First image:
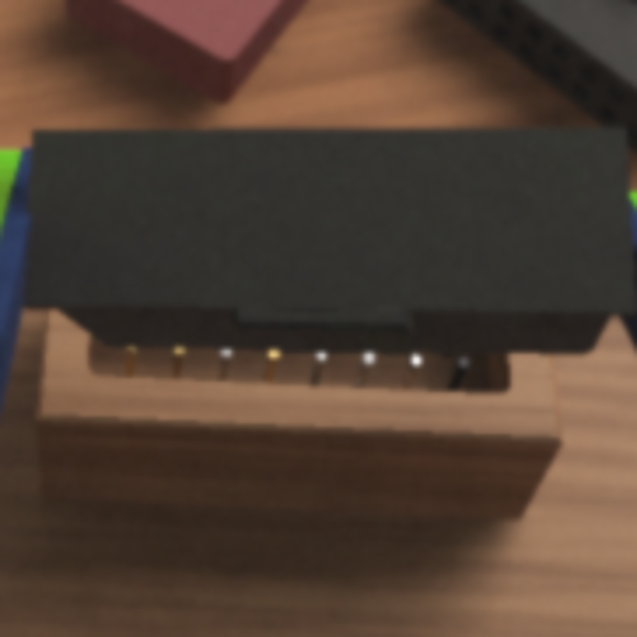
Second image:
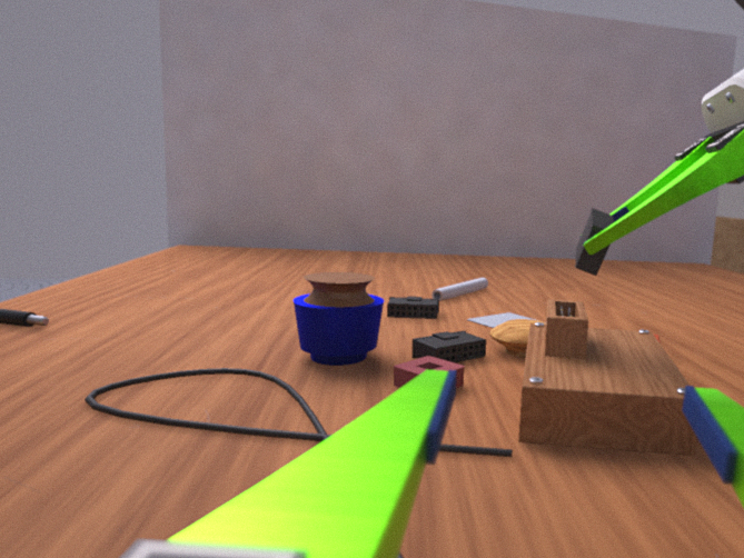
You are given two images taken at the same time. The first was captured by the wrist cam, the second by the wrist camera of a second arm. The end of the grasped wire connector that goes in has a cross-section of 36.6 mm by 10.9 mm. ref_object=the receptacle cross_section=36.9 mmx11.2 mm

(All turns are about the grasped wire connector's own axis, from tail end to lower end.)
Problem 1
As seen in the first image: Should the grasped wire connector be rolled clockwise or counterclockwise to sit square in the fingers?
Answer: clockwise
